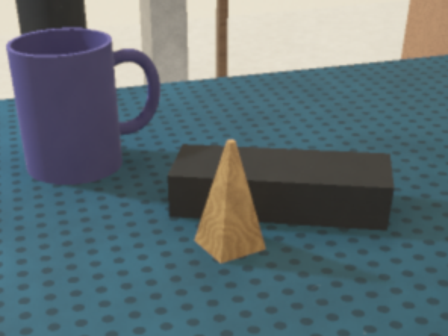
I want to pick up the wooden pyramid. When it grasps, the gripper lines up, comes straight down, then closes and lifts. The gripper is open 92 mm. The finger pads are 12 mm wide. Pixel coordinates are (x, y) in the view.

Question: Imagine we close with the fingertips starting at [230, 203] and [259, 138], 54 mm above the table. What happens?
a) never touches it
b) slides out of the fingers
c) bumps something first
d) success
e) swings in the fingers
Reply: b
